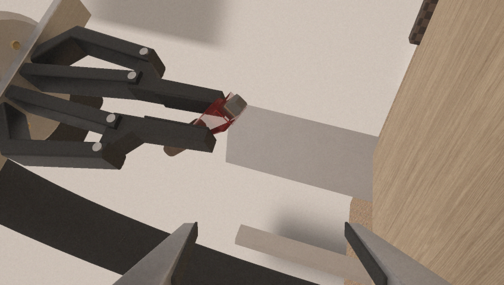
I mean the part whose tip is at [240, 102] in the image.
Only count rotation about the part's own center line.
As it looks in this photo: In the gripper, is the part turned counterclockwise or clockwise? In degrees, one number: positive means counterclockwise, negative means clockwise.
-19

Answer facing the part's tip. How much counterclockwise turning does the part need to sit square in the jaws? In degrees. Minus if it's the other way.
19

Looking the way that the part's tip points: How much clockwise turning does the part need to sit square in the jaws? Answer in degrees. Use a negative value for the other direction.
19
